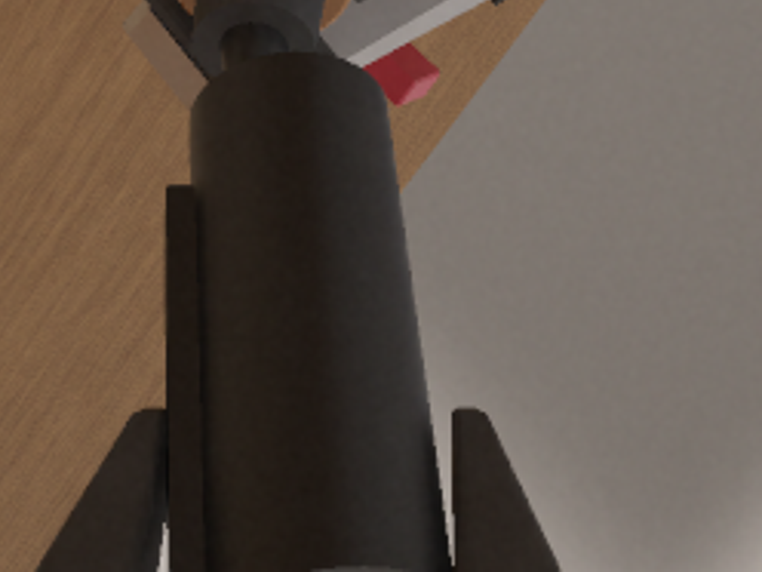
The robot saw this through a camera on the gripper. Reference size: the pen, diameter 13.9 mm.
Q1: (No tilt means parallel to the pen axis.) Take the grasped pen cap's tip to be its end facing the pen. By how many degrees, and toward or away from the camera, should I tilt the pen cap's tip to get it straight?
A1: 2 degrees, away from the camera.
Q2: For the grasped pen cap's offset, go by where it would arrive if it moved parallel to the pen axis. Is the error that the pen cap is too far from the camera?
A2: No
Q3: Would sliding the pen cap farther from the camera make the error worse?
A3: No
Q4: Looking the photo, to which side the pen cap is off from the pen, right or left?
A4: Right
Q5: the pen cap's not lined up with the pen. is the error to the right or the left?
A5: to the right
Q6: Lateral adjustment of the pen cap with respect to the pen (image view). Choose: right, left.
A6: Left
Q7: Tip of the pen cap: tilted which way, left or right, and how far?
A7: 8° to the left
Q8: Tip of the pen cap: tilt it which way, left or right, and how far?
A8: 8° to the right
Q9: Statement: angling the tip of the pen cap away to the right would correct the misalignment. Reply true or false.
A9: true
